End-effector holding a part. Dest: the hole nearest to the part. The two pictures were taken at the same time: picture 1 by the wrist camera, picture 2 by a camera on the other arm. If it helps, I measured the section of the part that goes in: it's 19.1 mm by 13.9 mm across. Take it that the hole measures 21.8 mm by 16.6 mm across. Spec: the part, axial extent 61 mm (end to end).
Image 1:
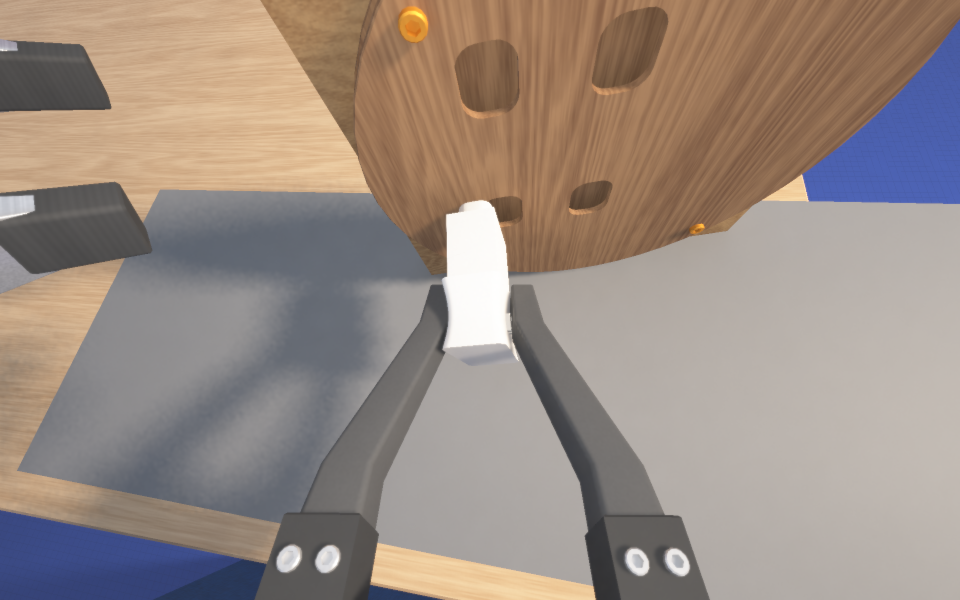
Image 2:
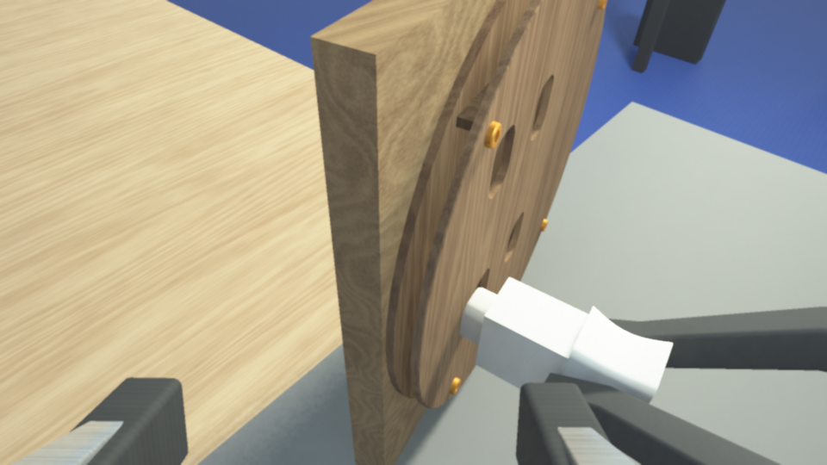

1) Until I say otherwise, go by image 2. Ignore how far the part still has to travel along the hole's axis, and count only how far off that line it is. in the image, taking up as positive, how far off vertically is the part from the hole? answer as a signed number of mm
-6 mm
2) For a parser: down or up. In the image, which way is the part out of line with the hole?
down
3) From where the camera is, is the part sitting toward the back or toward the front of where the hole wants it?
front
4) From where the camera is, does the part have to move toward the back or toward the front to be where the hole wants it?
back
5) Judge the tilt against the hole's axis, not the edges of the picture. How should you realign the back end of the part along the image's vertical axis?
Tilt it up
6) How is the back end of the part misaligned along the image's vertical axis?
Tilted down
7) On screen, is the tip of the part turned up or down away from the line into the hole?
up
